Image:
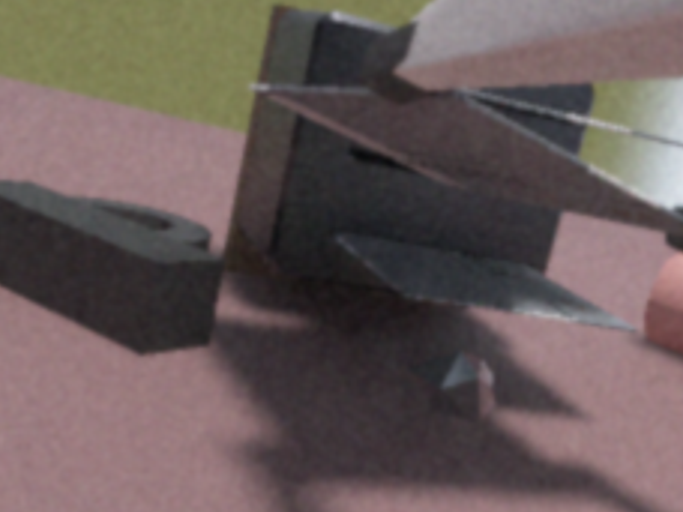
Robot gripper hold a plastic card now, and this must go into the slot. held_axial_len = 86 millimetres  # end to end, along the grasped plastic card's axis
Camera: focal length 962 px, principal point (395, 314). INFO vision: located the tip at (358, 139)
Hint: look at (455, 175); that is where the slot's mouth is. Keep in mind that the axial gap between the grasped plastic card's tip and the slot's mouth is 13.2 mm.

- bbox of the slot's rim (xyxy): [350, 149, 551, 199]
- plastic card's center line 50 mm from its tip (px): (475, 156)
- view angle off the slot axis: 24°
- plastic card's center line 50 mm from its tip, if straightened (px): (440, 177)
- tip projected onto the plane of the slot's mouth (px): (342, 132)

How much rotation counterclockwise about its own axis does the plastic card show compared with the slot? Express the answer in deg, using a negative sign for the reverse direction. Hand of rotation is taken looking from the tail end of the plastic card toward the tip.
-13

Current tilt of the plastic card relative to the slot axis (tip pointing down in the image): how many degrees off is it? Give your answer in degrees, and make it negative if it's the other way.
+7

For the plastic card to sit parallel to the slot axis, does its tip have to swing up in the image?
yes

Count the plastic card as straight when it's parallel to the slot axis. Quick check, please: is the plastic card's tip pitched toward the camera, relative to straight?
Yes

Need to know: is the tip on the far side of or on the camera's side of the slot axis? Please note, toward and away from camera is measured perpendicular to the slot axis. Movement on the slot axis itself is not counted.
camera's side
